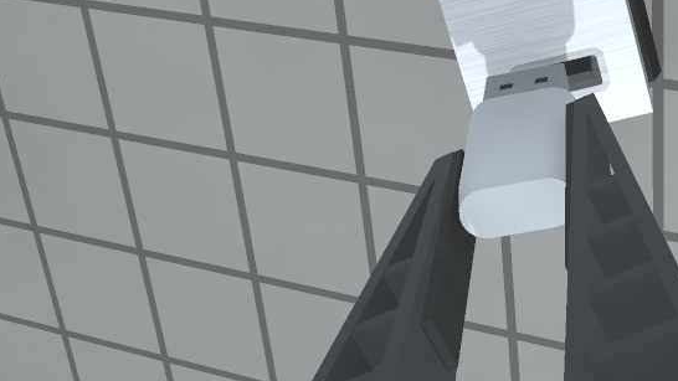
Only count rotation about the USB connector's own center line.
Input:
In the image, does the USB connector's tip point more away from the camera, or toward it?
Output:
away

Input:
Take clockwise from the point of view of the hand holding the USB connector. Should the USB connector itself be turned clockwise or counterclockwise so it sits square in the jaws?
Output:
counterclockwise

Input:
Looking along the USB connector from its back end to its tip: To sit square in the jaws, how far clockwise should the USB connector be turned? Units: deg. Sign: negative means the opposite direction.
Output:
-13.6
